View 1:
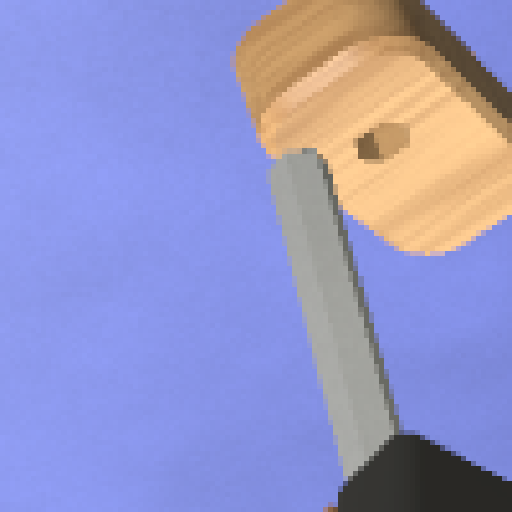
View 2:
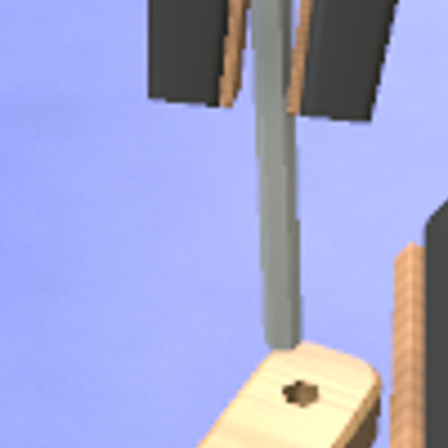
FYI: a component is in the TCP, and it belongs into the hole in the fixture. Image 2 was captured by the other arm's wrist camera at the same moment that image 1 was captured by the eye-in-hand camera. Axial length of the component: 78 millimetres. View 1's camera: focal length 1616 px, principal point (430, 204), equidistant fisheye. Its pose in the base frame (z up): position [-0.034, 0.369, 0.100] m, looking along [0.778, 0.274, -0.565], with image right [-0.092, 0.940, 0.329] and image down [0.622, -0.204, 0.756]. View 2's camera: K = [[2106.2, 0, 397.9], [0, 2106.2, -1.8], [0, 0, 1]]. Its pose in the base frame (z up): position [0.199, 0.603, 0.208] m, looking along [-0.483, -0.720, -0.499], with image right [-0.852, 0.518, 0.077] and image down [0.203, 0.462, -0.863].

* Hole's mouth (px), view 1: (383, 142)

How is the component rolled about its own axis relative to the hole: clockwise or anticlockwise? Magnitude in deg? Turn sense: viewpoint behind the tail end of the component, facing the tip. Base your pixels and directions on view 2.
21.2° anticlockwise
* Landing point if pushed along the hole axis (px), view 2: (282, 353)
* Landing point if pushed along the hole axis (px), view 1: (290, 148)

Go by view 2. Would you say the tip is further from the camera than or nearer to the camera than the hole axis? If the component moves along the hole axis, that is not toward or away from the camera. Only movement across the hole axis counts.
Further

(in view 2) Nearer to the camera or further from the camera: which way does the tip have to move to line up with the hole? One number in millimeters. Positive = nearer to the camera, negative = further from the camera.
+8.6
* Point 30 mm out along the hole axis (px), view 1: (497, 410)

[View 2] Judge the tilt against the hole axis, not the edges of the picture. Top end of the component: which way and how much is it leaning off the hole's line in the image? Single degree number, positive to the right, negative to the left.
-4.6°

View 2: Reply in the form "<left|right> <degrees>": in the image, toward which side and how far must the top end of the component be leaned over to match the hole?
right 4.6
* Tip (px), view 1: (297, 164)
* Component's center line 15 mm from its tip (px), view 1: (333, 304)
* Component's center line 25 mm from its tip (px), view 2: (278, 197)
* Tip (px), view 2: (283, 342)
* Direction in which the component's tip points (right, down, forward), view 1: [-0.25, -0.80, 0.55]
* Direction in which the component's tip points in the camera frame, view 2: [0.00, 0.89, 0.47]

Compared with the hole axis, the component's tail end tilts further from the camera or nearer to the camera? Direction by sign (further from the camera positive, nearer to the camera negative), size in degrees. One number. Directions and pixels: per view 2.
+2.3

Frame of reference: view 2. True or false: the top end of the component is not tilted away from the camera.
False
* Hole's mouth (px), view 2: (301, 394)

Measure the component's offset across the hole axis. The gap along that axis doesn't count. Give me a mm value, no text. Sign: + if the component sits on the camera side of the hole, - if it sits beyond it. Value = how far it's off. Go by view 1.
4.3

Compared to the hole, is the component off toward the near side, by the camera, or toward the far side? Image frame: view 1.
Toward the near side, 4.3 mm.
